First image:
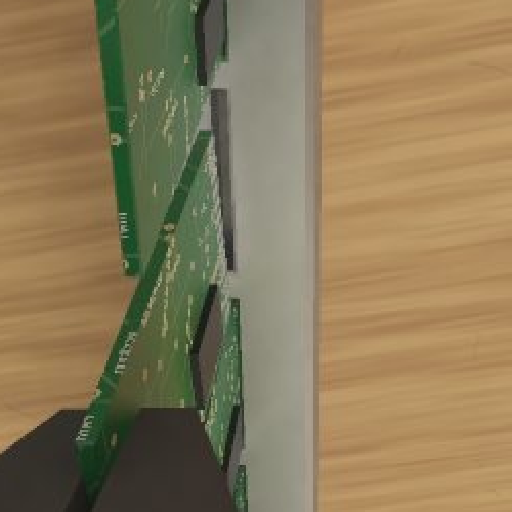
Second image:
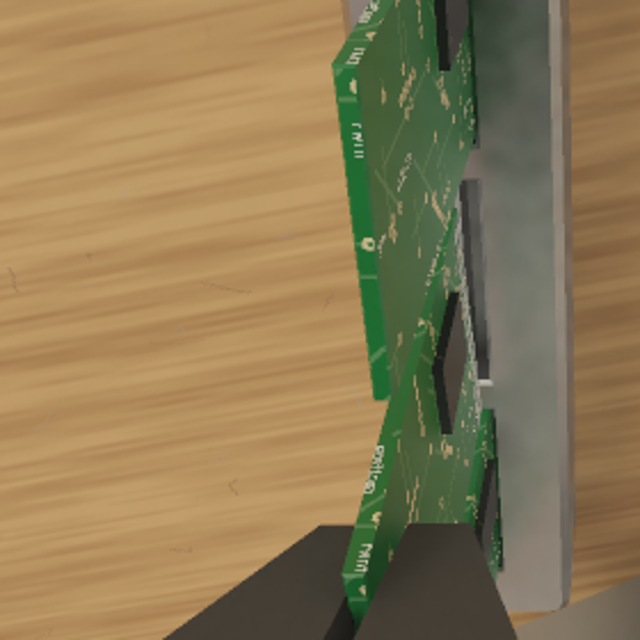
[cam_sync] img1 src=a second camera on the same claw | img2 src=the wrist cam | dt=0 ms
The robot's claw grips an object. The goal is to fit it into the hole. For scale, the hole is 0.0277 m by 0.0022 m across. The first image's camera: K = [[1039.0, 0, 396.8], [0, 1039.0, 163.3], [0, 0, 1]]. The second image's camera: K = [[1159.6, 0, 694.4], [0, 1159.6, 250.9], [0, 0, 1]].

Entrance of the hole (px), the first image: [222, 187]
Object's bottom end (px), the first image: [216, 225]
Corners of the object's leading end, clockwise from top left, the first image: [199, 128], [213, 129], [231, 312], [219, 311]
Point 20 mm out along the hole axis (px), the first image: [196, 279]
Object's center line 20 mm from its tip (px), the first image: [184, 325]
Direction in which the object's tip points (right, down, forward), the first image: [0.02, -0.49, 0.87]
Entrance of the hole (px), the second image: [474, 287]
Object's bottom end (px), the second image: [463, 313]
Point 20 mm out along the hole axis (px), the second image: [449, 392]
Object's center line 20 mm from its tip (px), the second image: [438, 429]
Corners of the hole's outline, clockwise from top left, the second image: [457, 182], [477, 182], [489, 382], [471, 381]
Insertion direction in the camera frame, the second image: [-0.03, -0.51, 0.86]
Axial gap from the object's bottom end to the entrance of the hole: 7.1 mm
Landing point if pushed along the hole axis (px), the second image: [471, 278]
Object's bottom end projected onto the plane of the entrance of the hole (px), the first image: [224, 195]
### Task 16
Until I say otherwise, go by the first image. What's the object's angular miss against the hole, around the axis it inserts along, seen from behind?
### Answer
3 degrees counterclockwise
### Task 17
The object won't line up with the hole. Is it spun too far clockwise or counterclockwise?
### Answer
It's spun 3° too far counterclockwise.
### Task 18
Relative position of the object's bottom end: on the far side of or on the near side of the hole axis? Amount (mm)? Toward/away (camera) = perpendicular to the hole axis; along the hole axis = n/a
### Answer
1.1 mm to the far side
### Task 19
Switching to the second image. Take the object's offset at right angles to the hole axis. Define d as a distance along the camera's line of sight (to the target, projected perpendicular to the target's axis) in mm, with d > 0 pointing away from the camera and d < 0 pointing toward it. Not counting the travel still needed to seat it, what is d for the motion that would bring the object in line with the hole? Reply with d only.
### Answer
1.1
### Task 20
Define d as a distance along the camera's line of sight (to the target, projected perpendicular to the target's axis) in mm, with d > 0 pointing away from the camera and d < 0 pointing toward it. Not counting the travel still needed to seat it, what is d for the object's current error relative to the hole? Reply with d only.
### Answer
-1.1
